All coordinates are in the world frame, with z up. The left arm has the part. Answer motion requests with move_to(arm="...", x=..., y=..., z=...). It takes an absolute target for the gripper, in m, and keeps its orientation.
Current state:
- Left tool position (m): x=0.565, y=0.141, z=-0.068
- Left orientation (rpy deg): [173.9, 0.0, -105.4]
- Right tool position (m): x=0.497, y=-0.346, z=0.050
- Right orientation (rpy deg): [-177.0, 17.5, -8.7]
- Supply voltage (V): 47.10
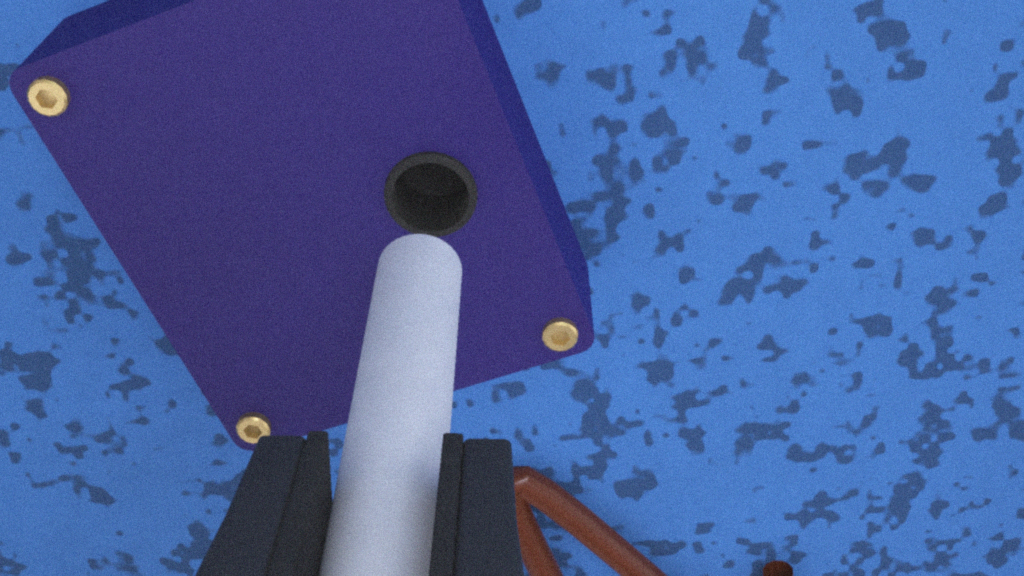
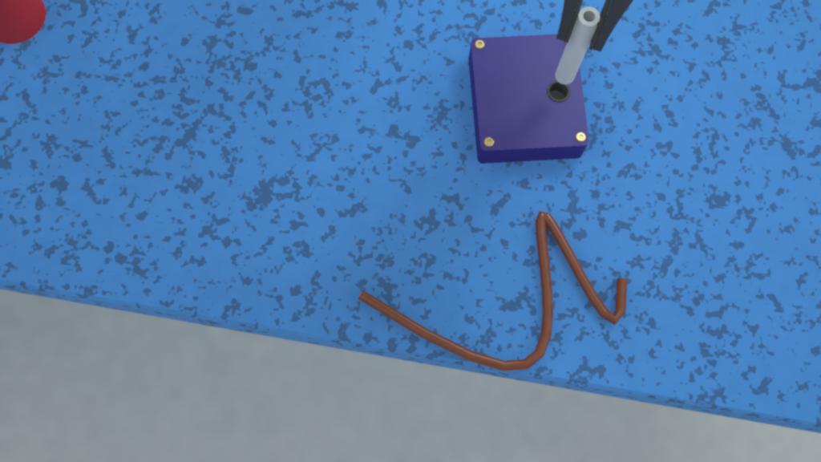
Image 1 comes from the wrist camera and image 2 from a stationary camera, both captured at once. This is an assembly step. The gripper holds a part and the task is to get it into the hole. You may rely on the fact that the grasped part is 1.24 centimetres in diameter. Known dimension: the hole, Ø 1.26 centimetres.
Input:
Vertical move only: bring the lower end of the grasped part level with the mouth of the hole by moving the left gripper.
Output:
move_to(arm="left", x=0.565, y=0.141, z=-0.091)
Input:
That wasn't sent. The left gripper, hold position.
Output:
move_to(arm="left", x=0.565, y=0.141, z=-0.068)
